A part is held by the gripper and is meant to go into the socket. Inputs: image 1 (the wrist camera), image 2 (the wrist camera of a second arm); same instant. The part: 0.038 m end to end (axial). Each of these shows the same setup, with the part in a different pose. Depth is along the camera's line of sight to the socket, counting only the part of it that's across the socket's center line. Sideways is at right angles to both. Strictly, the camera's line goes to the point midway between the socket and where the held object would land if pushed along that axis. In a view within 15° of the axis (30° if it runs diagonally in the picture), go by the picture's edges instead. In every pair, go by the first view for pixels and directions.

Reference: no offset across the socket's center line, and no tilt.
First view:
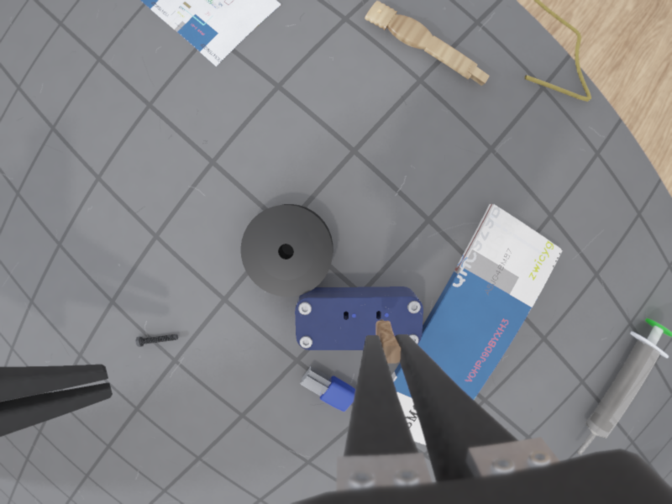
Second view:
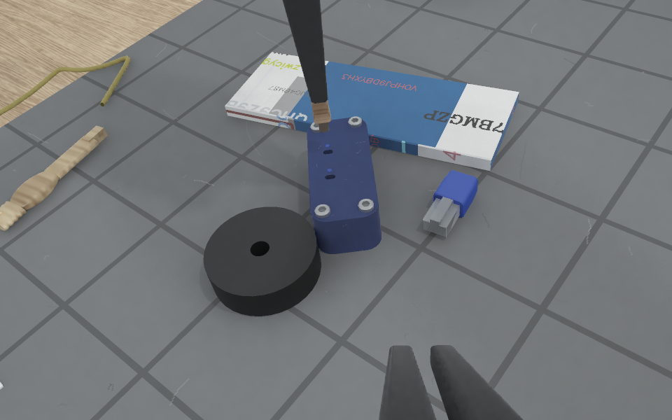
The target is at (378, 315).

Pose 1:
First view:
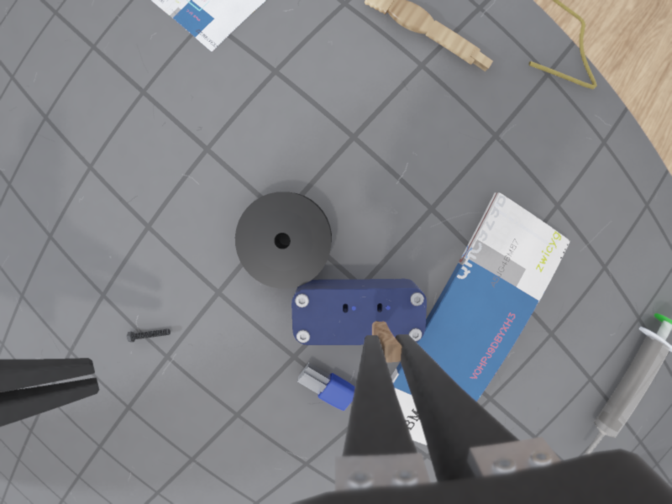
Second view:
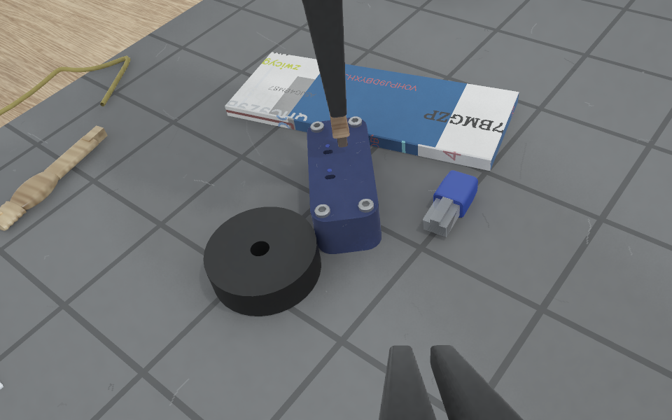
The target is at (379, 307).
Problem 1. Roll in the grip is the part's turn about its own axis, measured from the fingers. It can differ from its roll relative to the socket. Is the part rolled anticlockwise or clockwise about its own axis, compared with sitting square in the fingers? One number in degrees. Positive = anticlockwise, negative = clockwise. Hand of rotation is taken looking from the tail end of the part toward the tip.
0.0
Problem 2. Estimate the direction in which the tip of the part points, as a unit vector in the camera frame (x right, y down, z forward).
[-0.07, -0.12, 0.99]

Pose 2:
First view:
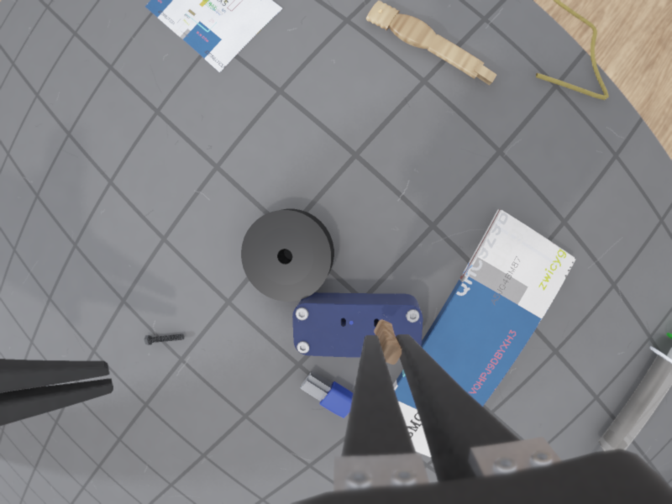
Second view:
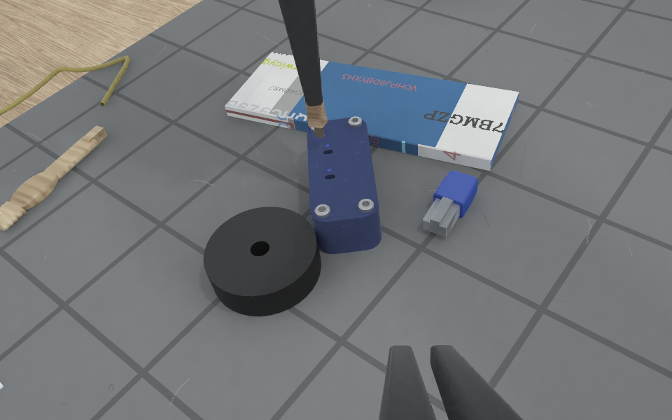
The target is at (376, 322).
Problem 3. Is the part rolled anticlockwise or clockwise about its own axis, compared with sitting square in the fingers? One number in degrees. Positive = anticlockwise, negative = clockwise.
-25.5
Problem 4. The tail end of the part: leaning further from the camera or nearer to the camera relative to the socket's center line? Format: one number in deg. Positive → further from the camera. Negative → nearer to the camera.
0.3
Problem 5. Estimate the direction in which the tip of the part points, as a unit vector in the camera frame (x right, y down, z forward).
[0.00, -0.15, 0.99]

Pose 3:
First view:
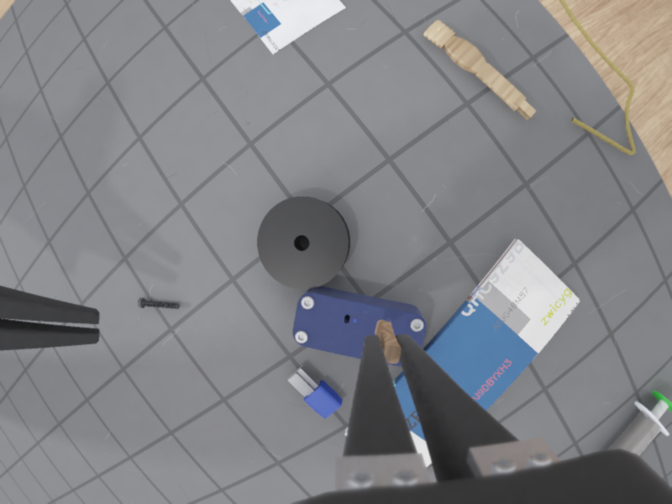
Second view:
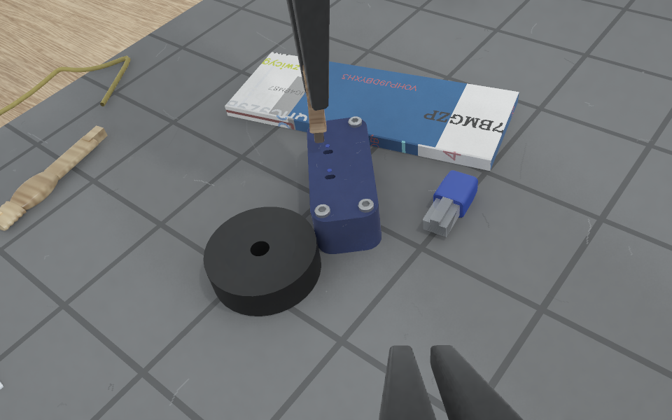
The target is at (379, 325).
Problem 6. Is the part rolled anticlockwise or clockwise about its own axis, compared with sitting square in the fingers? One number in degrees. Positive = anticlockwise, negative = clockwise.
-11.9
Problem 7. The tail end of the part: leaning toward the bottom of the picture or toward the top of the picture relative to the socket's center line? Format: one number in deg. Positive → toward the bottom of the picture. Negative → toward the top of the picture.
4.4
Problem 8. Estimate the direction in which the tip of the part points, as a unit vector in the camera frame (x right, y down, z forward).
[0.00, -0.15, 0.99]

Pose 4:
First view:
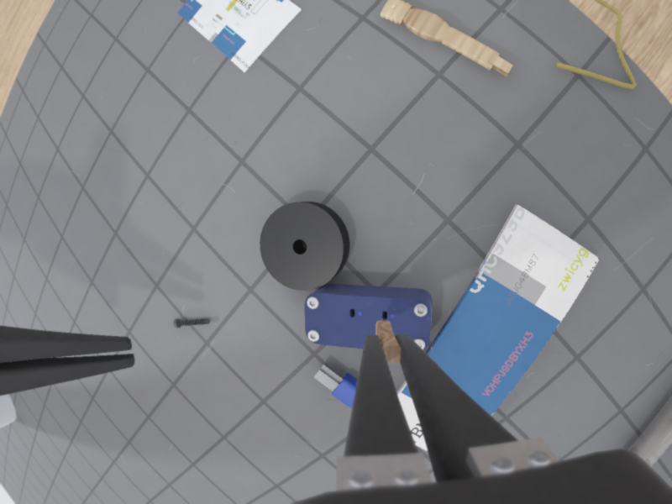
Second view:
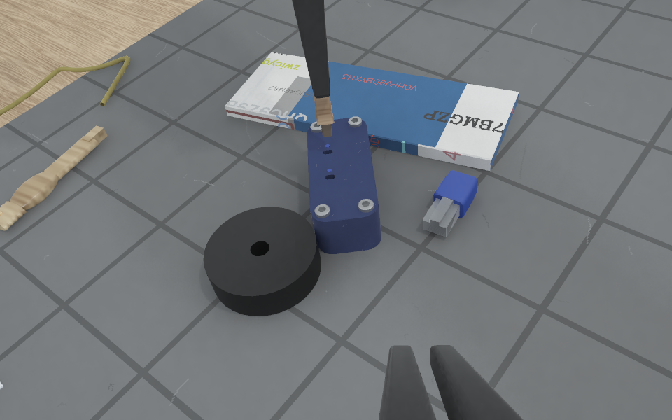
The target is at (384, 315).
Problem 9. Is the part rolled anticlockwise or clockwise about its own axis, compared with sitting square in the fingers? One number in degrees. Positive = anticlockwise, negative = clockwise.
0.0
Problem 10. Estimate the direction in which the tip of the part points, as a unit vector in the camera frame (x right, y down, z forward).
[0.00, -0.15, 0.99]

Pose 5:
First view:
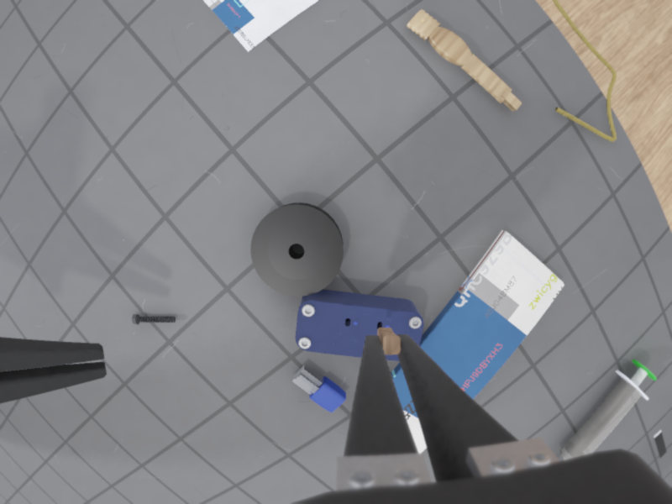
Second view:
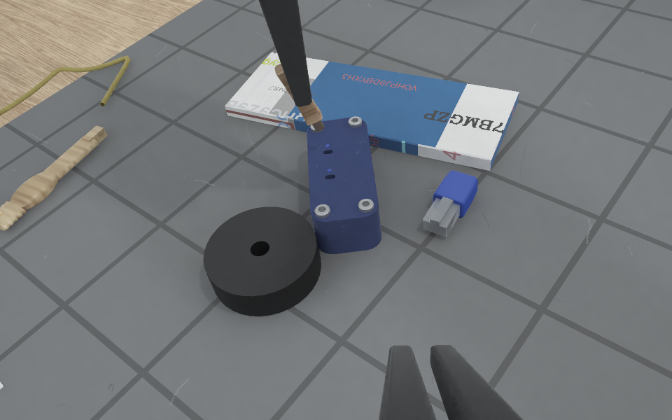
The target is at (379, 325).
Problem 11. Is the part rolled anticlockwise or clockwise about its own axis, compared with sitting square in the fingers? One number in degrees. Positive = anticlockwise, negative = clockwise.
-0.3
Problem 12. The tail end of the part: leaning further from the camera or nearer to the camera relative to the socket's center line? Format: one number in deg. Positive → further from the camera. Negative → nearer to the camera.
-16.0
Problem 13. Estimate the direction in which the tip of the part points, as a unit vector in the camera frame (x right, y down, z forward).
[0.04, 0.09, 1.00]
